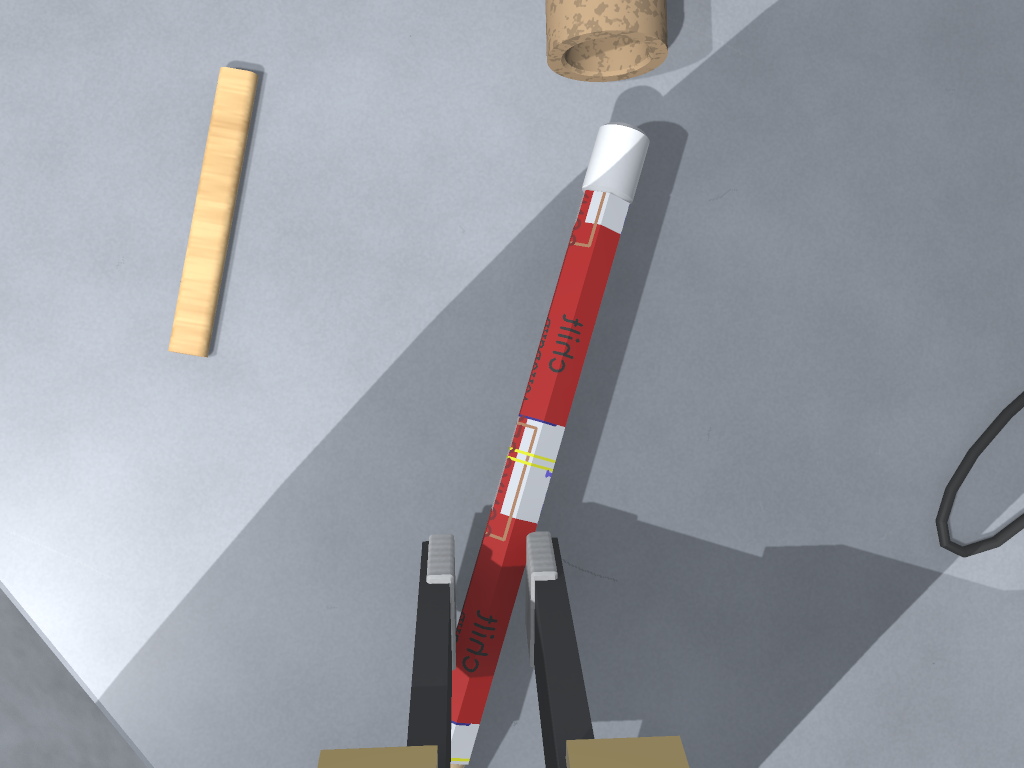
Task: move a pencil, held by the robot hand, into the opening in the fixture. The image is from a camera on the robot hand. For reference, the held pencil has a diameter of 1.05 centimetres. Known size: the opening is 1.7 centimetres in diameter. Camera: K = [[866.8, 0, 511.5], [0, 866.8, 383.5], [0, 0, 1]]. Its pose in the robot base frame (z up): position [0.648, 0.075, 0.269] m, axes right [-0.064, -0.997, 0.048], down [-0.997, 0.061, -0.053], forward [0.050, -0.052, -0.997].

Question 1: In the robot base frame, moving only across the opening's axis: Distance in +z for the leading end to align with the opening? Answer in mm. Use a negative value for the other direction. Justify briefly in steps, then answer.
Move right ≈ -3.3 mm, along [-0.04, -0.98, 0.18]
Move away from the camera ≈ -0.8 mm, along [-0.01, -0.18, -0.98]
z: -3.3 × 0.18 + -0.8 × -0.98 = 0.2 mm
So: 0.2
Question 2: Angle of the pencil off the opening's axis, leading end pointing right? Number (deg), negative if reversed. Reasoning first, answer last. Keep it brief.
Leading end at (625, 131)
50 mm back along its center line: (556, 369)
If it were straight, that would be at (632, 379)
The difference has a component of 75.4 px left
At about 5.07 px/mm, that's 75.4 / 5.07 = 14.9 mm
Its tail end leans asin(14.9 / 50) = 17° that way, so its leading end points right
So: 17
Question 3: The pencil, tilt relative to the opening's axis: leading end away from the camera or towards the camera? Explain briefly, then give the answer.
If it were straight, the pencil would be seen about 71° from end-on
It's seen about 69° from end-on
Its tail end leans 71 - 69 = 2° towards the camera, so its leading end points away from the camera
So: away
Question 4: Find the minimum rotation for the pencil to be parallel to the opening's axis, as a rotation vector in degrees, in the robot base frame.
[0, 1, 17]
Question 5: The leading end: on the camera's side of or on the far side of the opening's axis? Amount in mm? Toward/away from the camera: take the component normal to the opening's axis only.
far side, 0.8 mm
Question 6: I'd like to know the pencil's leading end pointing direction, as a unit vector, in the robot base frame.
[0.94, -0.34, 0.01]
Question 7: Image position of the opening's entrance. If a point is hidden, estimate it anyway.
(606, 57)
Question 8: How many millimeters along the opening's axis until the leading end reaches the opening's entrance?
15.0 mm
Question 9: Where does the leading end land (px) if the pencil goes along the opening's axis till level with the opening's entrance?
(623, 58)
